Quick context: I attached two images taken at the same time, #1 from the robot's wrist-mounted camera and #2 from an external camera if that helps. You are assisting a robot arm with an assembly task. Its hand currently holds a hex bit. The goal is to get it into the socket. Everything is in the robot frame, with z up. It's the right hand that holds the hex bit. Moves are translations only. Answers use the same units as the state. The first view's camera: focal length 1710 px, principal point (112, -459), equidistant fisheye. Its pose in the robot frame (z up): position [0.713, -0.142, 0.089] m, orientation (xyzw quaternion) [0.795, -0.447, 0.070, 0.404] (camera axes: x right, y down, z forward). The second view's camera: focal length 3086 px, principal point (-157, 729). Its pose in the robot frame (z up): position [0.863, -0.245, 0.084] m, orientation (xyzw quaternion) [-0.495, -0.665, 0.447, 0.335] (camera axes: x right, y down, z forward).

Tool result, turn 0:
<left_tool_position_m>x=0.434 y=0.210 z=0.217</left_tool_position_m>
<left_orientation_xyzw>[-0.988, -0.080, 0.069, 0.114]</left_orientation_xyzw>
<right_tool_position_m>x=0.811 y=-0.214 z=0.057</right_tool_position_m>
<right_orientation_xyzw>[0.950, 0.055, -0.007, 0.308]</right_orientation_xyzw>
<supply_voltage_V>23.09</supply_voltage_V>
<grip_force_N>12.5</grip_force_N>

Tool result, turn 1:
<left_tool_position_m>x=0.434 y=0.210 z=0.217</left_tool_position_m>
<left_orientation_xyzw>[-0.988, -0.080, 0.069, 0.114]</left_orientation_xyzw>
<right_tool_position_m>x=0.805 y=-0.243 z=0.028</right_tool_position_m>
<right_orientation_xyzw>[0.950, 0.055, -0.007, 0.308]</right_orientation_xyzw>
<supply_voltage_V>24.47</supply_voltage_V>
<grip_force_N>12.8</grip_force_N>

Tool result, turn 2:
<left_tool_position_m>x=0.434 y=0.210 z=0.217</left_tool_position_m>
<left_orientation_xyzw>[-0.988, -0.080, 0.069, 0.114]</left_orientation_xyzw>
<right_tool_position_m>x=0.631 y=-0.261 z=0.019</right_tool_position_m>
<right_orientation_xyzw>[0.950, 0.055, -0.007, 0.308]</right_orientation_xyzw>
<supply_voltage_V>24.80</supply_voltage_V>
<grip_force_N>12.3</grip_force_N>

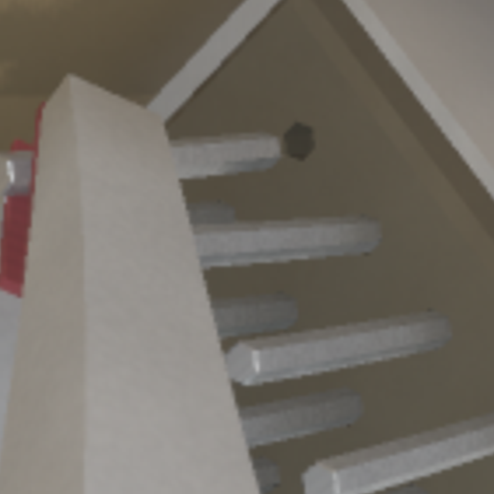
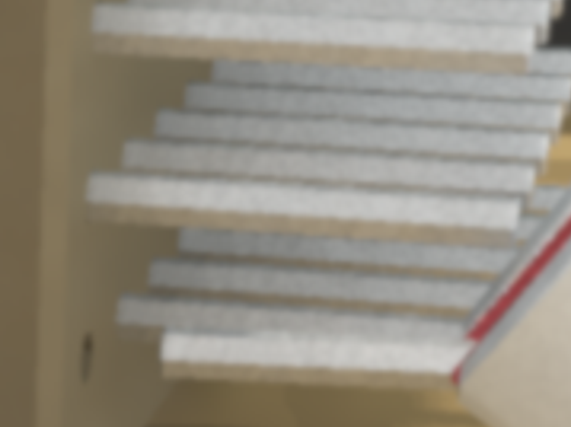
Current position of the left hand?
x=0.434 y=0.210 z=0.217
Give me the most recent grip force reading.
12.3 N
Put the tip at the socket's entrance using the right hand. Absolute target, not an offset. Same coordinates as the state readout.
x=0.631 y=-0.267 z=0.018
